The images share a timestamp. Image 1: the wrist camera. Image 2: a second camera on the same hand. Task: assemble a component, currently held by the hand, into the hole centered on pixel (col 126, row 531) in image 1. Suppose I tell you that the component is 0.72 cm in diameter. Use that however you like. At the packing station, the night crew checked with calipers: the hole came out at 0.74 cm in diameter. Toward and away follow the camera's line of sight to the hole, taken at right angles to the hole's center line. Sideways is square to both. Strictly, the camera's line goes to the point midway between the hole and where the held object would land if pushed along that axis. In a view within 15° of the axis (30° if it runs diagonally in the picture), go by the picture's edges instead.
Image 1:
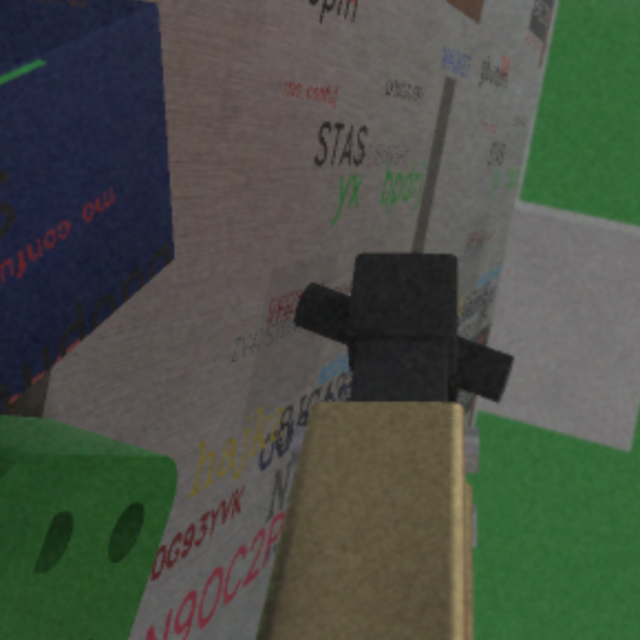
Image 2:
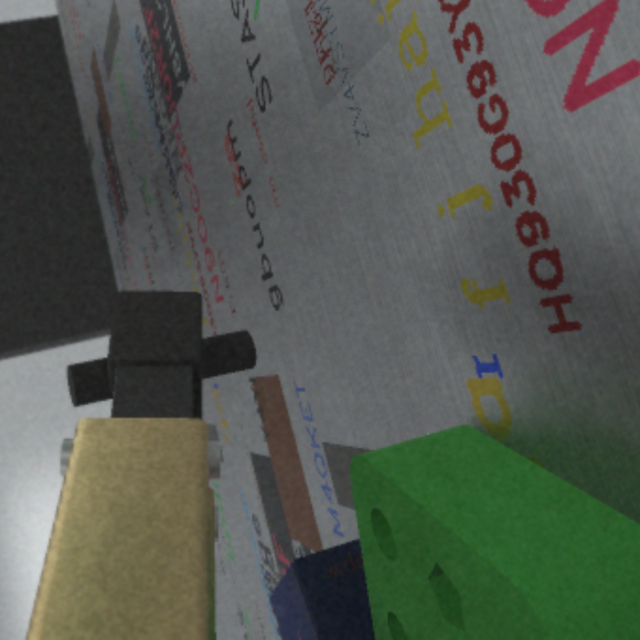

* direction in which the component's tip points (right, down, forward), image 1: [-0.93, -0.30, 0.22]
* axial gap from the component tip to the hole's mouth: 0.0060 m
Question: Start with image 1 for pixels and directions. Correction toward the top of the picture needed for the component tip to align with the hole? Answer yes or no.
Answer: no
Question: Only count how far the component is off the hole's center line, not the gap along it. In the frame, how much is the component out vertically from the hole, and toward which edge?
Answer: 35.4 mm, toward the top edge
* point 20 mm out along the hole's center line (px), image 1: [269, 581]
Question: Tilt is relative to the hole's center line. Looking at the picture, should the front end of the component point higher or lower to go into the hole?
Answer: lower
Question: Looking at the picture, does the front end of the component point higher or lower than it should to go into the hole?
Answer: higher
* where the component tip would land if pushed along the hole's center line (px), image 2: [278, 341]
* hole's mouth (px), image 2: [383, 534]
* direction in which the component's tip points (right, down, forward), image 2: [0.94, -0.12, 0.32]
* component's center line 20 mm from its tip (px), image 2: [145, 370]
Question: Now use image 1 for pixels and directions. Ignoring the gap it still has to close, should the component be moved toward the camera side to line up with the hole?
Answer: Yes
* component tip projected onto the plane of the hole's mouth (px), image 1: [270, 295]
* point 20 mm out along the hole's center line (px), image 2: [255, 574]
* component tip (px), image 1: [304, 304]
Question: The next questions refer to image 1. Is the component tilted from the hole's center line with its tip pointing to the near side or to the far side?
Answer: near side
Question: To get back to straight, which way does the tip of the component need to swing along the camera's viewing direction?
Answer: Away from the camera
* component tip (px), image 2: [248, 349]
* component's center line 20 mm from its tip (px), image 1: [423, 348]
